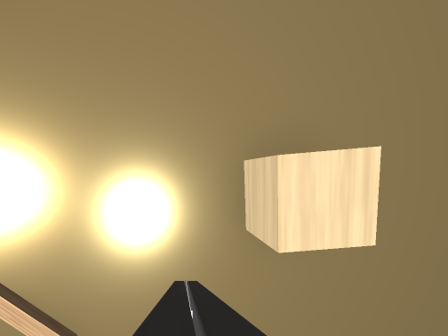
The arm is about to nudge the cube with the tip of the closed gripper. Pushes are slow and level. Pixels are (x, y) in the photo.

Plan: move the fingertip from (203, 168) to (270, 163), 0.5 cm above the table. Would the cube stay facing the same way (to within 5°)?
No
